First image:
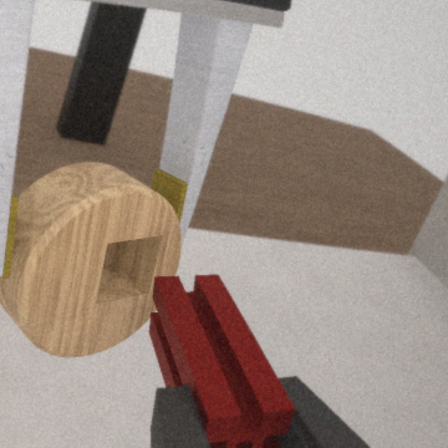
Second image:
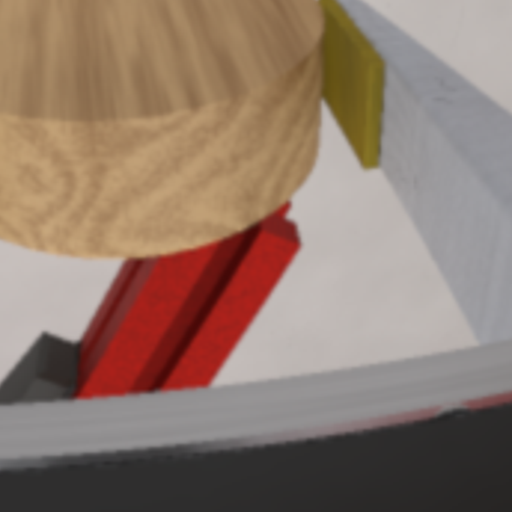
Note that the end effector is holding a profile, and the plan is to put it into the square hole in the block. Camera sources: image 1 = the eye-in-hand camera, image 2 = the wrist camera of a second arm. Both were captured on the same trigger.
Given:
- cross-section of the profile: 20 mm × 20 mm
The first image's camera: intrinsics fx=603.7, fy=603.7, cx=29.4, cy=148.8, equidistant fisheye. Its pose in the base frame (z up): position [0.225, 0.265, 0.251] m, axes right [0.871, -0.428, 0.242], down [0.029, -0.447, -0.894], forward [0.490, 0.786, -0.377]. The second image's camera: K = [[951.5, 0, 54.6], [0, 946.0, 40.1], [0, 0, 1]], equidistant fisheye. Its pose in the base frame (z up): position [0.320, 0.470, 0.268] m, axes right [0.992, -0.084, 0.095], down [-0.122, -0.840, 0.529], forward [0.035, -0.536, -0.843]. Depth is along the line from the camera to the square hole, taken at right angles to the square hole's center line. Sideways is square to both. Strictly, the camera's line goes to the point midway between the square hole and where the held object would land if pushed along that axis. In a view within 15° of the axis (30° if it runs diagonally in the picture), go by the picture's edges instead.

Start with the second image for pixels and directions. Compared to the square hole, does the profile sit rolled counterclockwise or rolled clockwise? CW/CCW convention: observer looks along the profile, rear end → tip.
Counterclockwise
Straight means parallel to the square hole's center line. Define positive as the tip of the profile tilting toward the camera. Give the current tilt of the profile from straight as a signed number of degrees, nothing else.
-5
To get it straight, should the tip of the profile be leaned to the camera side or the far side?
Lean it 5° to the camera side.
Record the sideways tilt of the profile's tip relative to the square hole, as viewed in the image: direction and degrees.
Right, 27°
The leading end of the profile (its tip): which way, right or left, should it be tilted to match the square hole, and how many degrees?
Left, 27°
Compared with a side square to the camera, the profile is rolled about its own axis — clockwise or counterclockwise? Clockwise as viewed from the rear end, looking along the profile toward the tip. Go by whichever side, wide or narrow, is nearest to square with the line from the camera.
Clockwise
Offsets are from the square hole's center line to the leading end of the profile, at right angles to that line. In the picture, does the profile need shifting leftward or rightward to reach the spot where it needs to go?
It needs shifting leftward.
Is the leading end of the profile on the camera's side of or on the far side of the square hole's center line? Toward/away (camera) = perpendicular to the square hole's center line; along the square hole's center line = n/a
Far side
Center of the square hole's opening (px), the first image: (129, 269)
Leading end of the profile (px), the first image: (183, 304)
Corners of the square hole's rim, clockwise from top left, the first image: (107, 243), (162, 235), (148, 293), (95, 304)
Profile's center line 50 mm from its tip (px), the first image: (228, 408)
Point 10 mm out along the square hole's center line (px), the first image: (148, 285)
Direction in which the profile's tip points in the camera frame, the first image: [0.00, -0.28, 0.96]
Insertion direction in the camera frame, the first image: [-0.46, -0.32, 0.83]
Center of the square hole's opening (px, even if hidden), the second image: (171, 149)
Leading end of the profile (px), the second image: (242, 193)
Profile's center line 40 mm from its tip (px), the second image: (142, 360)
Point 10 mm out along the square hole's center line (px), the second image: (173, 203)
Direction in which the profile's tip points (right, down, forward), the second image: [0.37, -0.85, -0.36]
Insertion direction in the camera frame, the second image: [-0.10, -0.90, -0.42]
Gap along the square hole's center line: 14.2 mm
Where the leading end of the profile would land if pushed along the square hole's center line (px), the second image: (242, 120)
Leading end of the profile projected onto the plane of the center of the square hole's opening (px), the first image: (155, 282)
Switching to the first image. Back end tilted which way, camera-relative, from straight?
Toward the camera.
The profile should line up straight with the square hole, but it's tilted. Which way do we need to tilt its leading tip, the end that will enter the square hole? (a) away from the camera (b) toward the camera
b
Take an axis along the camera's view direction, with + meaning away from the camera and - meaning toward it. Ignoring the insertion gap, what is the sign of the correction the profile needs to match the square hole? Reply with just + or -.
-
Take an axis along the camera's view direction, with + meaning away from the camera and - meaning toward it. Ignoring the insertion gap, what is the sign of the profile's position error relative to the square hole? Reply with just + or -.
+
